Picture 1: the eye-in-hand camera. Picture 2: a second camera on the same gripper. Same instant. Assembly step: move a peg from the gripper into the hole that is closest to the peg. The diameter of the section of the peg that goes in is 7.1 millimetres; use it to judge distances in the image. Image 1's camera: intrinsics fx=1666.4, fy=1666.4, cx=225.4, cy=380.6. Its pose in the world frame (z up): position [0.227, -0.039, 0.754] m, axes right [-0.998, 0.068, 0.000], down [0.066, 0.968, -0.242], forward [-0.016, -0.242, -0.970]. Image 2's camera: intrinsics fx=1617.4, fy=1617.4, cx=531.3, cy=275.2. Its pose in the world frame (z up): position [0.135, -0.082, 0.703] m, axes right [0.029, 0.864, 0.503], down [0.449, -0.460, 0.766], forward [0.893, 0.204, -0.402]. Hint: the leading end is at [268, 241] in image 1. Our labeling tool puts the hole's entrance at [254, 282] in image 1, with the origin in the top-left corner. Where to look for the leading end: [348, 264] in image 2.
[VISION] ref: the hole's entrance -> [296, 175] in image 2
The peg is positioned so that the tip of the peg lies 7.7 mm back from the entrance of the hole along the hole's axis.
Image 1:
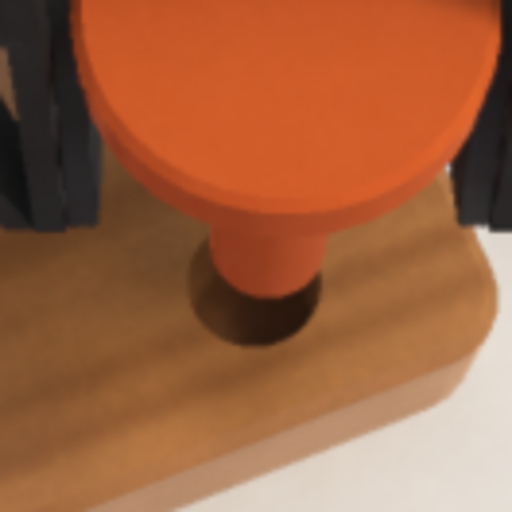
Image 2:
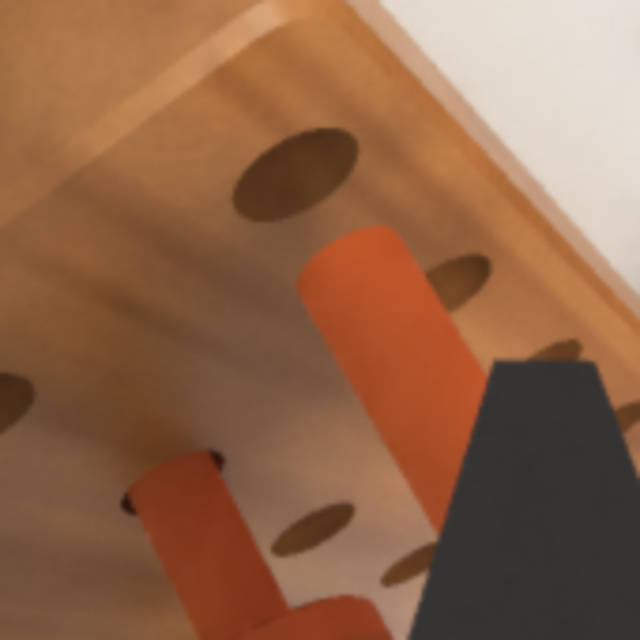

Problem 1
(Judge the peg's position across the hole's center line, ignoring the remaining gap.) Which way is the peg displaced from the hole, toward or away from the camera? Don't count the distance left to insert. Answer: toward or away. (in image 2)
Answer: toward
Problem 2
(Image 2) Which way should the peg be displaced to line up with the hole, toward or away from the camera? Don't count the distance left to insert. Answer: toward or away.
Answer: away
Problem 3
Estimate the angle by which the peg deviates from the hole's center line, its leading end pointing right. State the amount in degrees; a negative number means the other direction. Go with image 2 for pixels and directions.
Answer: 0
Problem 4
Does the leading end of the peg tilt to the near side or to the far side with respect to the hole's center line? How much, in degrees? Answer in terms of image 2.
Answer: 0 degrees
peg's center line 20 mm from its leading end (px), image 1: [278, 110]
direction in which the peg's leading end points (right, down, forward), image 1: [0.00, 0.24, 0.97]
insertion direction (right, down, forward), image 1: [0.00, 0.24, 0.97]
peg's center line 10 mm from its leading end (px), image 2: [427, 395]
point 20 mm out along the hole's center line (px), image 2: [449, 430]
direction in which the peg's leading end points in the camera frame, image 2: [-0.50, -0.77, 0.40]
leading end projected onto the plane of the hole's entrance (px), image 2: [292, 171]
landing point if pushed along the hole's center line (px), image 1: [265, 279]
